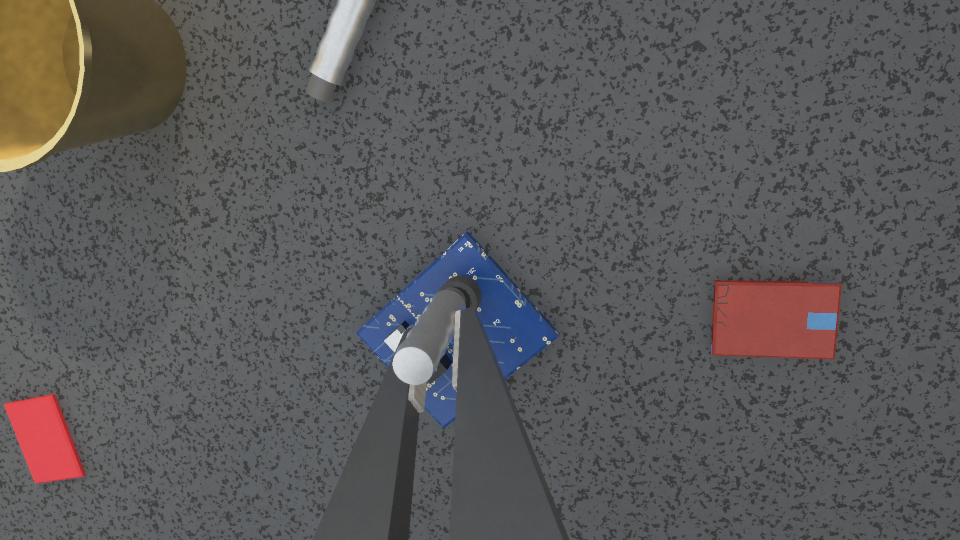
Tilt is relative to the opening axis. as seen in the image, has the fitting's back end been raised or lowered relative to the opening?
it's been lowered.
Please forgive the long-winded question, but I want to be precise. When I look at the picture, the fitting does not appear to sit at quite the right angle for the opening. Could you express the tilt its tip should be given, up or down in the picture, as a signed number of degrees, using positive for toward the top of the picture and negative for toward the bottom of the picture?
-5.3°
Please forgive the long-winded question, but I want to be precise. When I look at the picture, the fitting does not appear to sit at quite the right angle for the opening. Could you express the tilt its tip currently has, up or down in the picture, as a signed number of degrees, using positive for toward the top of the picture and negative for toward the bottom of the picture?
+5.3°
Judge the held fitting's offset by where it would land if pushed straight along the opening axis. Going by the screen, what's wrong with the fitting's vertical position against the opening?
It's high
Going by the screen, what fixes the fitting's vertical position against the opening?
Bring it lower
